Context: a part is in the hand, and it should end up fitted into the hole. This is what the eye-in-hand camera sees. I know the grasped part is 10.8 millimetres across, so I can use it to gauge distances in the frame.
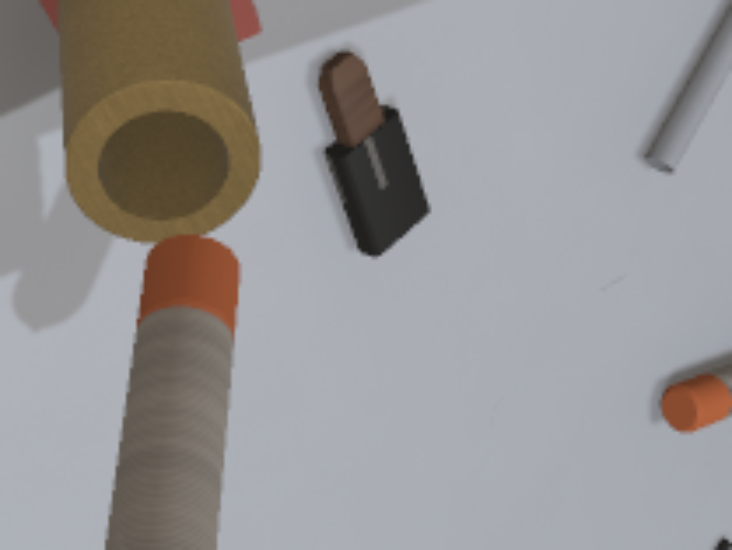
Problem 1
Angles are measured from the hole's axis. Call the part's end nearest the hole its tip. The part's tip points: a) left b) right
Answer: b
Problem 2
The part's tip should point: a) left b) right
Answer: a
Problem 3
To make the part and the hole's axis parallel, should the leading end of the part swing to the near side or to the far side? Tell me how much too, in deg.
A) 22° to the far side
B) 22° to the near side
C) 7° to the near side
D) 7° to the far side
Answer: D
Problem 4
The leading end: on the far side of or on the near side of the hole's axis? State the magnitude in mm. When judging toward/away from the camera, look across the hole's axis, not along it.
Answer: far side, 5 mm
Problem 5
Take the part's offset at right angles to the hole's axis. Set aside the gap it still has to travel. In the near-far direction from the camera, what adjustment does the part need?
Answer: Move it nearer the camera.
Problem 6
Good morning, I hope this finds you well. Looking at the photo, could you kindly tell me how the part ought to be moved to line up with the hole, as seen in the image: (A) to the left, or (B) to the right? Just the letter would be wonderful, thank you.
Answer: A
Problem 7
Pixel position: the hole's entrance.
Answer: [163, 167]
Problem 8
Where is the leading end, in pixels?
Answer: [193, 261]
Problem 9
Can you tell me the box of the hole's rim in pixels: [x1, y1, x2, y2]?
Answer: [98, 111, 229, 220]
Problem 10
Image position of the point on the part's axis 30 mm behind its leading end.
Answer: [169, 474]
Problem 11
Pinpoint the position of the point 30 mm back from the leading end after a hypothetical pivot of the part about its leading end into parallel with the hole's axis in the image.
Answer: [220, 447]
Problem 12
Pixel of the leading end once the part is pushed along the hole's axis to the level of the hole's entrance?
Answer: [184, 201]
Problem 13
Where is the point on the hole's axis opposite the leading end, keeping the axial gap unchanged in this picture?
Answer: [171, 226]
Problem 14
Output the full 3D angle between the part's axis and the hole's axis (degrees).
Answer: 13°
